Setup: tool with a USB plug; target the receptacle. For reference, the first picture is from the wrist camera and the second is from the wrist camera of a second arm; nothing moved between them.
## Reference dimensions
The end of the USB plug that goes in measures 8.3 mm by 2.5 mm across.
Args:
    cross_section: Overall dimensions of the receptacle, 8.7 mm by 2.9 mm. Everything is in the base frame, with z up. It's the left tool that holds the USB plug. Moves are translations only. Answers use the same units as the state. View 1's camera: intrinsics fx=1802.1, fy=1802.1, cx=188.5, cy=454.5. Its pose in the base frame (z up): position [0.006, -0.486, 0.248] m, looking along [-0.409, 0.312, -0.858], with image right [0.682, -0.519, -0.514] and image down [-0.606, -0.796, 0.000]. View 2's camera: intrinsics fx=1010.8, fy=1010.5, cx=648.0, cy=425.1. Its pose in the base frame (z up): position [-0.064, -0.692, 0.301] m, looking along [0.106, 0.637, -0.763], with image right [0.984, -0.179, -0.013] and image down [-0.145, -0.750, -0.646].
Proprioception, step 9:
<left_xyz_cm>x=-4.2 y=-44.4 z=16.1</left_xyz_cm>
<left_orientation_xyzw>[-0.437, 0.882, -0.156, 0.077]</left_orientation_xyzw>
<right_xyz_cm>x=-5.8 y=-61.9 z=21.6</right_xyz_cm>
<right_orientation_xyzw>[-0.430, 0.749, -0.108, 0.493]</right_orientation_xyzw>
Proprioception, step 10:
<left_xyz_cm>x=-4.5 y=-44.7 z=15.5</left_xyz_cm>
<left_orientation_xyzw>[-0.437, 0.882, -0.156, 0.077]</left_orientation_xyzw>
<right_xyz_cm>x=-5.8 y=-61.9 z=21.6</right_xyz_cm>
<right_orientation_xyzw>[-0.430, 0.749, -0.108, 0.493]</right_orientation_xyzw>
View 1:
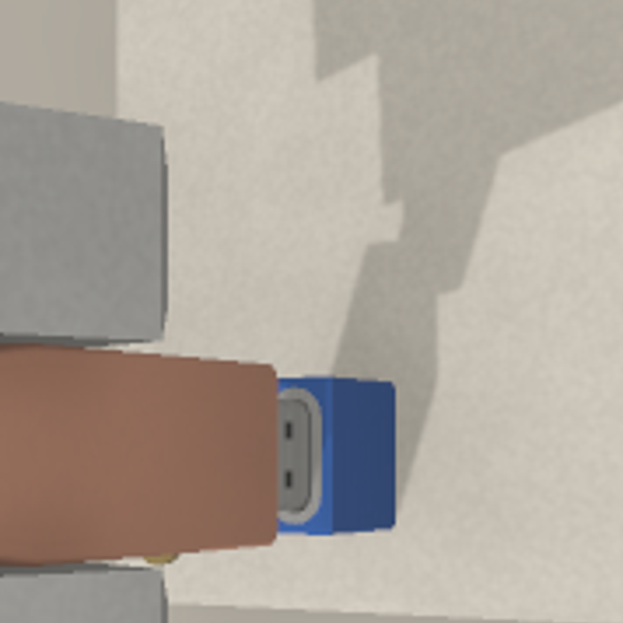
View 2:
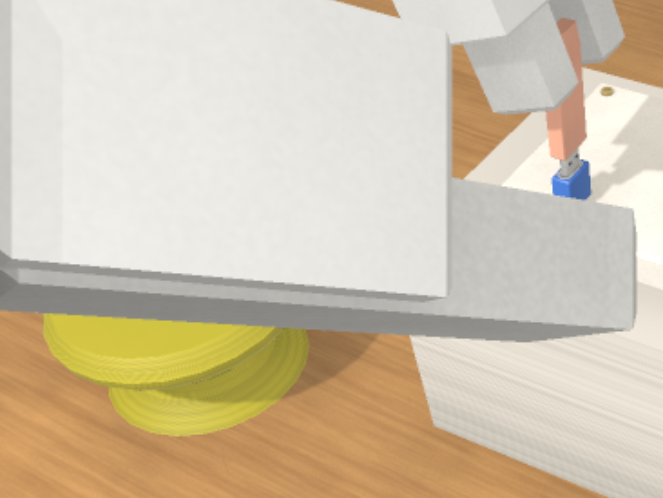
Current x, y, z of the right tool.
x=-5.8 y=-61.9 z=21.6
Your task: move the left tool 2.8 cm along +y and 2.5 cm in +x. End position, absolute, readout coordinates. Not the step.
x=-2.0 y=-41.9 z=15.5
